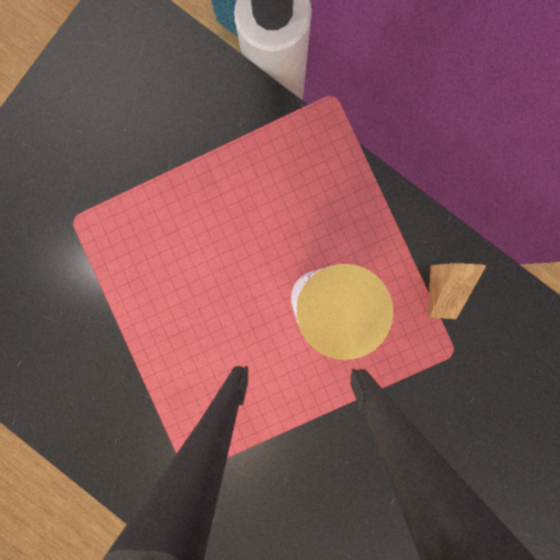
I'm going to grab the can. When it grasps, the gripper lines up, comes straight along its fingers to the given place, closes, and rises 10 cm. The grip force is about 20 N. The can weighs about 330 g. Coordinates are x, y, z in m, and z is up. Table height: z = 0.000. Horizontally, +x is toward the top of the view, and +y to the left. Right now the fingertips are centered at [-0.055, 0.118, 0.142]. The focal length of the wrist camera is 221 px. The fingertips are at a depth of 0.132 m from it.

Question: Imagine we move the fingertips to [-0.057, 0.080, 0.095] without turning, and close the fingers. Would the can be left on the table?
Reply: Yes

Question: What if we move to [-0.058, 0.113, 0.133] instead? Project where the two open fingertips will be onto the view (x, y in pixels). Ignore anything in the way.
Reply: [258, 372] and [354, 374]

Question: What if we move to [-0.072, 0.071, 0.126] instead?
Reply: [321, 389] and [413, 391]

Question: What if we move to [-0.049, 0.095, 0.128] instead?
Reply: [286, 356] and [379, 358]

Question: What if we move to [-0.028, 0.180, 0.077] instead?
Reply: [191, 313] and [258, 314]

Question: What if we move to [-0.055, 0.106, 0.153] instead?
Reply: [267, 382] and [379, 385]

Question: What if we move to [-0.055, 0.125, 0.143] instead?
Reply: [237, 373] and [339, 376]

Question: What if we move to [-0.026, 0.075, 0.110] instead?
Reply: [312, 317] and [395, 318]

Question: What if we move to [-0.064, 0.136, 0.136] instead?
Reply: [222, 383] and [319, 386]
